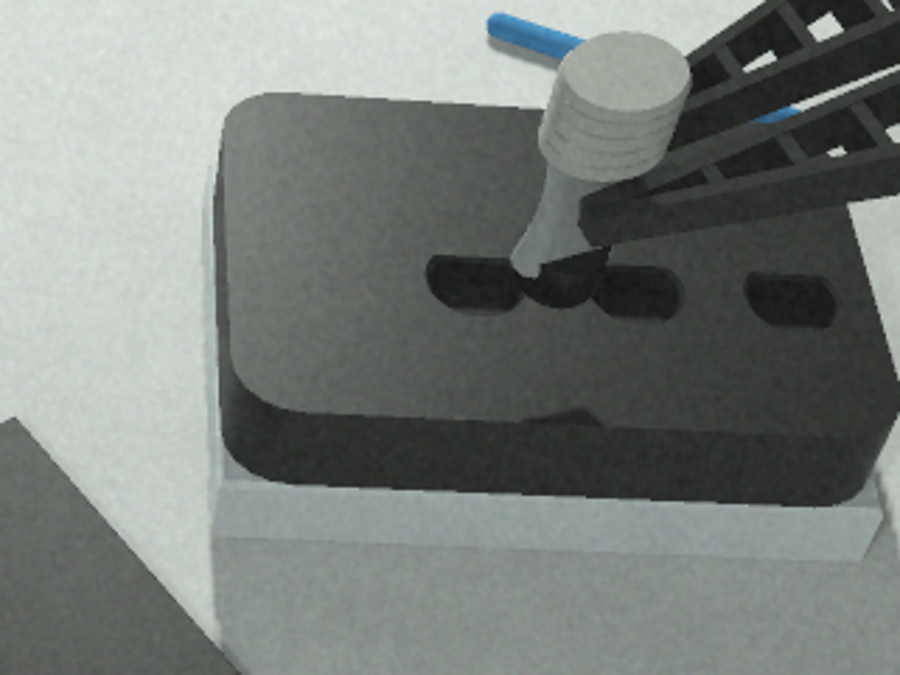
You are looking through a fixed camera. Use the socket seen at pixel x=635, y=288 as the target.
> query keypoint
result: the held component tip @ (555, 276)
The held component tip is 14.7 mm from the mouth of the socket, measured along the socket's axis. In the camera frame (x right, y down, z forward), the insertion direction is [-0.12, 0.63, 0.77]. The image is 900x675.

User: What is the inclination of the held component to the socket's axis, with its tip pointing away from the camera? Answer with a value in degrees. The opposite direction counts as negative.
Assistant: 7
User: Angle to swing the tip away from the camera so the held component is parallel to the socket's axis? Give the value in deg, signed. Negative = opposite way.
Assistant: -7
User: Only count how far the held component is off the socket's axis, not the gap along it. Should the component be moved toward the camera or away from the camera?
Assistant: away from the camera
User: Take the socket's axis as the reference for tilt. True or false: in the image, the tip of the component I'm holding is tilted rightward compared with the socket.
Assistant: False
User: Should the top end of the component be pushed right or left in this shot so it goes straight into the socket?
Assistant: Left.
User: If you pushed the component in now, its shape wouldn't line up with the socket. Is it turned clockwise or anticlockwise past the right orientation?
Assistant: It's turned anticlockwise past it.
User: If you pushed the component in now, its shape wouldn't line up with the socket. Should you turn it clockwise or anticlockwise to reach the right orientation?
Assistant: Turn it clockwise.
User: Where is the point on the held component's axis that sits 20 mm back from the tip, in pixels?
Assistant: (585, 191)
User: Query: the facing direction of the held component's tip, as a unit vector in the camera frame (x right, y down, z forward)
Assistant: [-0.12, 0.53, 0.84]
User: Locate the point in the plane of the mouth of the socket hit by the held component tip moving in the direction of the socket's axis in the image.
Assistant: (535, 342)
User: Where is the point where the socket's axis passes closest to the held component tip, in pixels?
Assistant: (657, 223)
